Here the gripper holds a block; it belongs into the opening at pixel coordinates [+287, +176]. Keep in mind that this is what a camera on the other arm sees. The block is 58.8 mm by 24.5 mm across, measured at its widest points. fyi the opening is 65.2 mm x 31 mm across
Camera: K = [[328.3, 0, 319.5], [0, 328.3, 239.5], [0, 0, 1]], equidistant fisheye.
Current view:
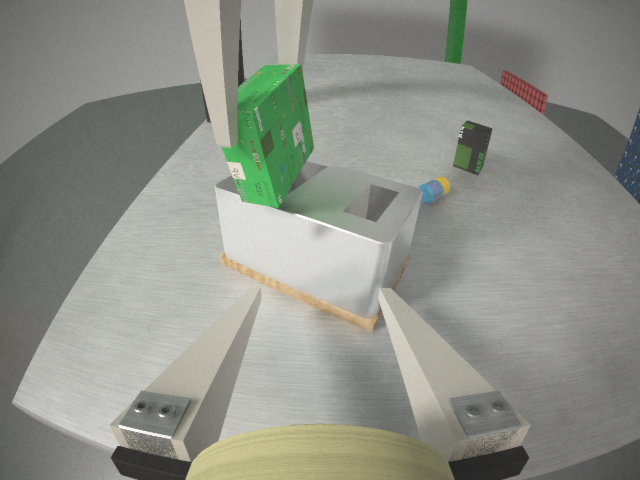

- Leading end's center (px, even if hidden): [280, 173]
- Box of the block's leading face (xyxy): [243, 146, 313, 207]
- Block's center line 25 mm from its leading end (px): [272, 141]
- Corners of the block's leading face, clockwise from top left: [282, 146], [313, 149], [278, 207], [243, 201]
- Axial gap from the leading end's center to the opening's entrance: 0.0145 m
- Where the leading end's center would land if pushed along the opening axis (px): [280, 193]
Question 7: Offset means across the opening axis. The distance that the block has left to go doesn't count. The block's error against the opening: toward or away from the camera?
Toward
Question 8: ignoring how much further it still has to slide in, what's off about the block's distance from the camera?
it's too close
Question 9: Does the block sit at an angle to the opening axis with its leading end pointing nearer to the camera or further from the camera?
Further
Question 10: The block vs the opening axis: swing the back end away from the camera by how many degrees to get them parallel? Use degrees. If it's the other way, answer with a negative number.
+14
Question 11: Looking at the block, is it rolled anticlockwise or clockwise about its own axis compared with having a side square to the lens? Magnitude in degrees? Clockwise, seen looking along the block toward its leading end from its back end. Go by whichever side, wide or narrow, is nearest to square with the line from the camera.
Clockwise, 33 degrees
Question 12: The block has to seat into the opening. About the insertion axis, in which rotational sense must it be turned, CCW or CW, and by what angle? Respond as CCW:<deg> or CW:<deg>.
CW:9
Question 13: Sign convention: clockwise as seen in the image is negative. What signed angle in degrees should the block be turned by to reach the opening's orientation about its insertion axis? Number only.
-9
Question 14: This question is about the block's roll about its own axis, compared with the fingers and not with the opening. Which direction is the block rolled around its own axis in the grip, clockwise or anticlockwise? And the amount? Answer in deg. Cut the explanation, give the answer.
0 degrees
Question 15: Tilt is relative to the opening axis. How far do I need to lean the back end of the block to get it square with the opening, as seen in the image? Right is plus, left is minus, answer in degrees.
10°
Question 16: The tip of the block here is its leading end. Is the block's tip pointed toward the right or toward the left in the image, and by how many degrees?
Toward the right, 10°
